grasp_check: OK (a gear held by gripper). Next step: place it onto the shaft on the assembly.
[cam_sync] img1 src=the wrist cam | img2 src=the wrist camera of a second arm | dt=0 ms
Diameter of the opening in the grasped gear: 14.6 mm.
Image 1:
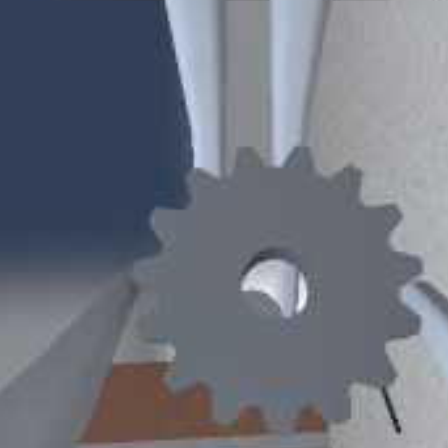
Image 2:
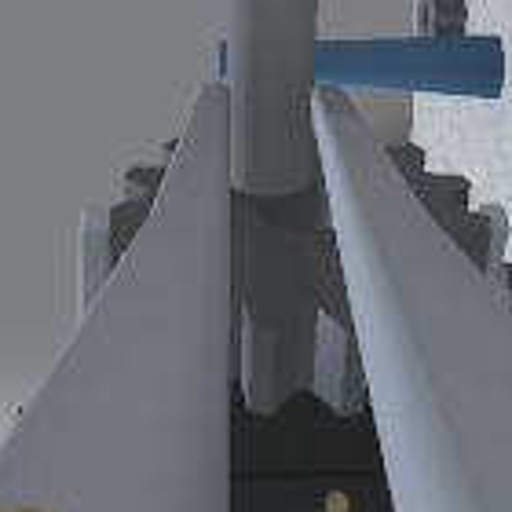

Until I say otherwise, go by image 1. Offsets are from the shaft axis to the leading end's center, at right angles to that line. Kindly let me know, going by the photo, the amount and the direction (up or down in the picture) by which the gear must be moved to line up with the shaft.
Down, 6.0 mm

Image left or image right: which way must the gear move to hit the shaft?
Image left

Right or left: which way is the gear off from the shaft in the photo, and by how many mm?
Right, 5.0 mm

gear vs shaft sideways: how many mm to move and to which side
5.0 mm, left

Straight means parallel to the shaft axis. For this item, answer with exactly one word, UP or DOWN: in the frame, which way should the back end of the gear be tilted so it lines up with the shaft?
UP

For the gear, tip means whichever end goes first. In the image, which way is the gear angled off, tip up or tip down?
Tip up

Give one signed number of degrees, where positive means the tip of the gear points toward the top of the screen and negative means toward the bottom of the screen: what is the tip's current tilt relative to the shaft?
3.8
